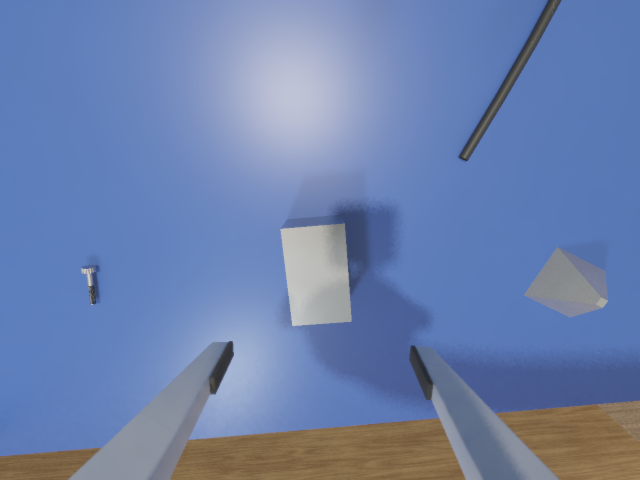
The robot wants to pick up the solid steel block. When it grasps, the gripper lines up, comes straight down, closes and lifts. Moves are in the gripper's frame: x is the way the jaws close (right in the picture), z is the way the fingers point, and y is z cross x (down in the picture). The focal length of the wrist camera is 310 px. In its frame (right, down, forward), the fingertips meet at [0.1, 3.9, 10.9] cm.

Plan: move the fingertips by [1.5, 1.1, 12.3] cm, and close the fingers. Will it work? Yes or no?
No
